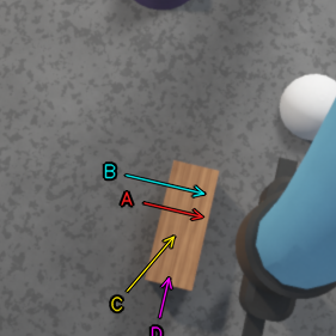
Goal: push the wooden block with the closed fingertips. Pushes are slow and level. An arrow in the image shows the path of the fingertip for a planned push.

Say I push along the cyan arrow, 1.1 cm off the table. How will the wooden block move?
It slides, and turns clockwise by about 35° (seen from above).
